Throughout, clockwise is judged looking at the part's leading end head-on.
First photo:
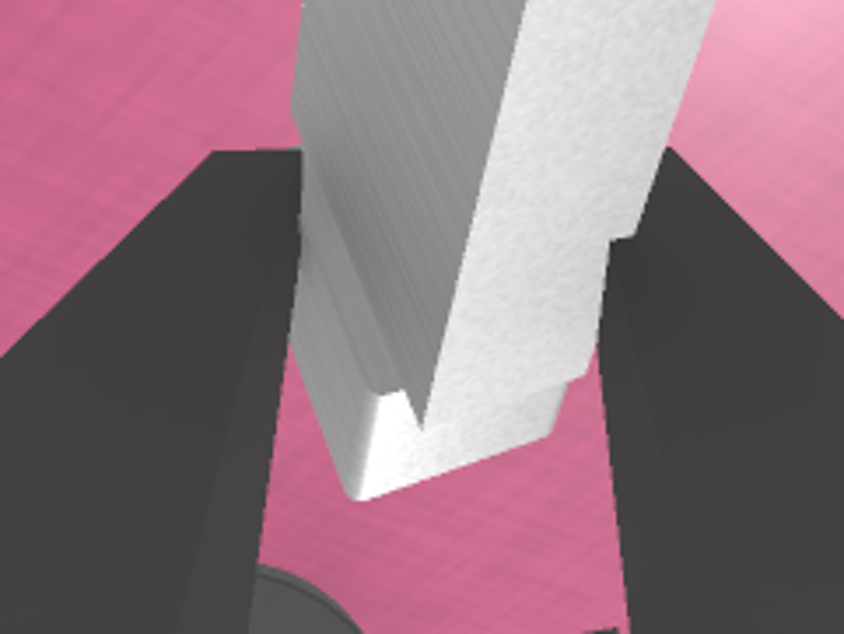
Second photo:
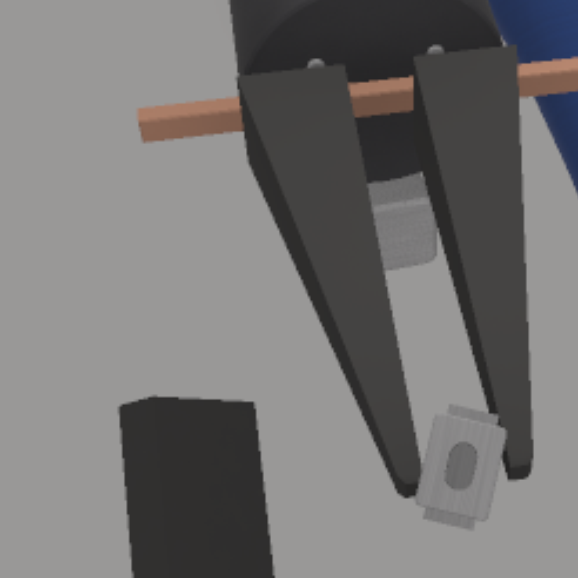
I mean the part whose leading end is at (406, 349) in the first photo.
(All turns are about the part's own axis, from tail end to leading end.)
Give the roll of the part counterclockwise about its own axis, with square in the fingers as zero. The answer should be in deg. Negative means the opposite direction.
-22.2
